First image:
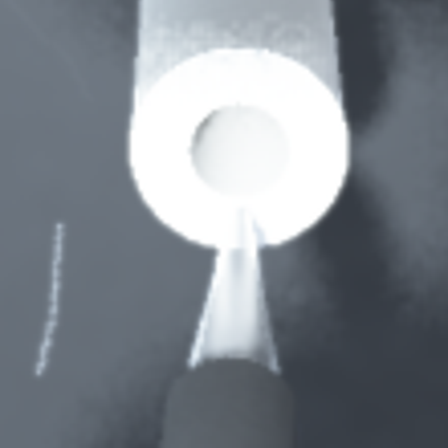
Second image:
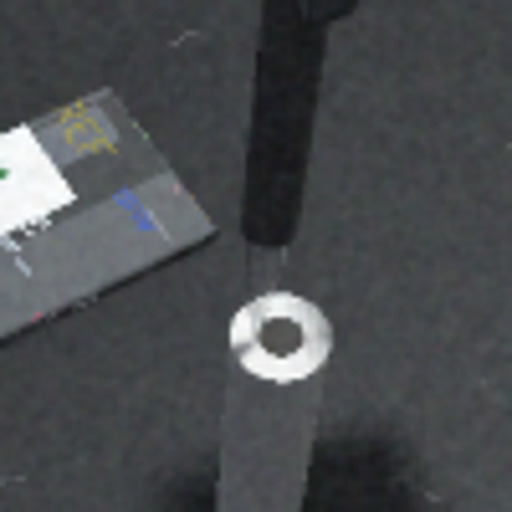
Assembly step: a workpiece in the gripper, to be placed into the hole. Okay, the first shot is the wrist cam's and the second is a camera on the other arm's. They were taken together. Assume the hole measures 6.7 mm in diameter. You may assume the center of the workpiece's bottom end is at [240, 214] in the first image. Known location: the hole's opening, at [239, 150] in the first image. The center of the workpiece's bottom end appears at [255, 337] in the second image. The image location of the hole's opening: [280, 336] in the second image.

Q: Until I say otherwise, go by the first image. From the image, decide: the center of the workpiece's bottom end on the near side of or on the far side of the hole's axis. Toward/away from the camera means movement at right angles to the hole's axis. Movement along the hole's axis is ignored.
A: far side
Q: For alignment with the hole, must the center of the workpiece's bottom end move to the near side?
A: yes
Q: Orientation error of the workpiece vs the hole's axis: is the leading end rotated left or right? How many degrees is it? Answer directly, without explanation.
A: right, 2°
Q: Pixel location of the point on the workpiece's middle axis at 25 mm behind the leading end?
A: [231, 404]
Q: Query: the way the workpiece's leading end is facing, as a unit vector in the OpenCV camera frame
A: [0.00, -0.58, 0.81]
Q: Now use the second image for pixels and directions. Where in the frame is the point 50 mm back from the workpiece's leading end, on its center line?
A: [285, 101]
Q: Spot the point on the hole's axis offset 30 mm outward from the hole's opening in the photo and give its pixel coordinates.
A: [296, 214]
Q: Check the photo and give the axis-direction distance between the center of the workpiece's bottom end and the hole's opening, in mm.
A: 1.4 mm
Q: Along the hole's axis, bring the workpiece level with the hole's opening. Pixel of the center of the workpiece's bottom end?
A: [254, 342]
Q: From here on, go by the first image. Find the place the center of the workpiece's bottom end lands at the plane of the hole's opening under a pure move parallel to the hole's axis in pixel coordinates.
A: [240, 204]
